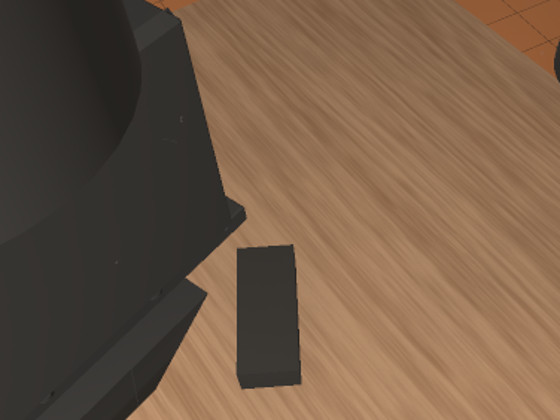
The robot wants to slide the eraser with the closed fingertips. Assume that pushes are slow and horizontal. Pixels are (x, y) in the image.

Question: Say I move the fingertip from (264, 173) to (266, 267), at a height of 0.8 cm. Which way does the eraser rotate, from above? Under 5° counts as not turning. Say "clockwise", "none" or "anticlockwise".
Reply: none
